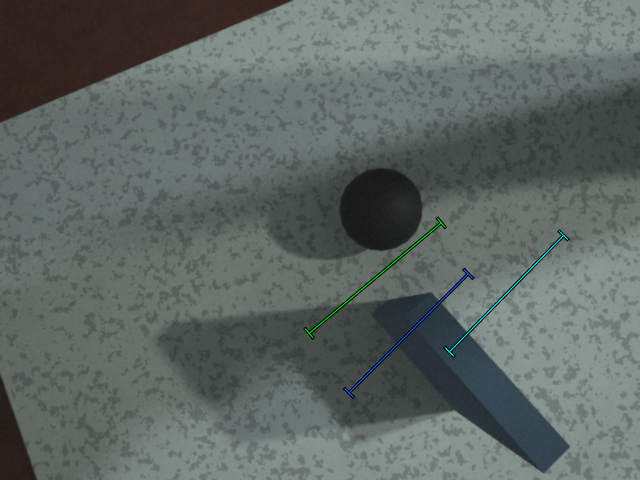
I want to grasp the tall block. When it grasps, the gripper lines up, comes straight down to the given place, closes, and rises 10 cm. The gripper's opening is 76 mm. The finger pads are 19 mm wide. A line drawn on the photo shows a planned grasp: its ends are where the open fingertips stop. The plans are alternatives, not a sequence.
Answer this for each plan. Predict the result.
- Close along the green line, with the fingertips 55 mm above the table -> The fingers miss it, and close on air.
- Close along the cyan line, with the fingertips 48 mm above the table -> A finger hits the tall block on the way in.
